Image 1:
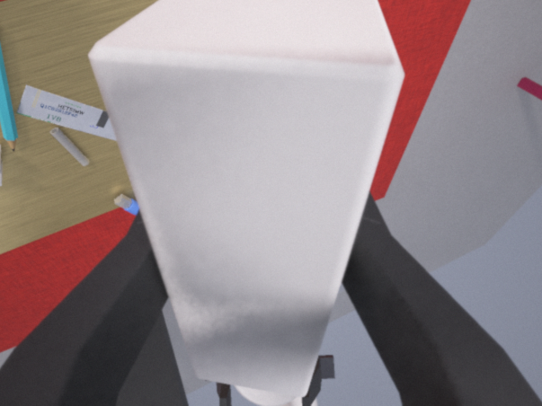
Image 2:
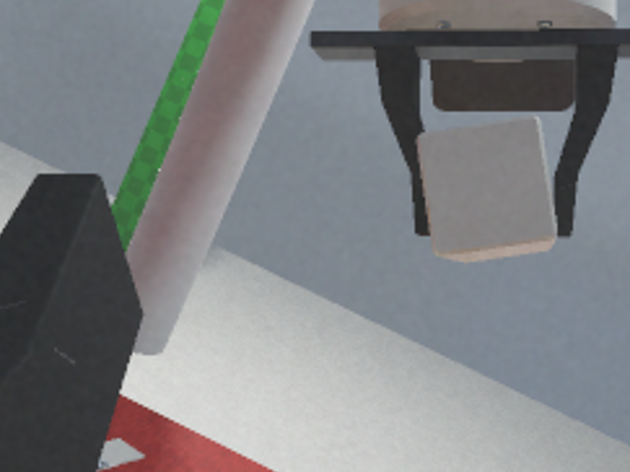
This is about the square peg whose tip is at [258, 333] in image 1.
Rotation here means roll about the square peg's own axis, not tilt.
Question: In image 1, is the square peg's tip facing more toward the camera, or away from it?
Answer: away
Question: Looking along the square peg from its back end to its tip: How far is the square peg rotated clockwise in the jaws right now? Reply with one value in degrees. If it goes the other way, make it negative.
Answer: +9
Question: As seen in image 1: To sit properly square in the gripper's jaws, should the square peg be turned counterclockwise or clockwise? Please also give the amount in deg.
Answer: counterclockwise, 9 degrees
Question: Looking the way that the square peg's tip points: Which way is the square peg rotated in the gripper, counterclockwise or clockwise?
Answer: clockwise
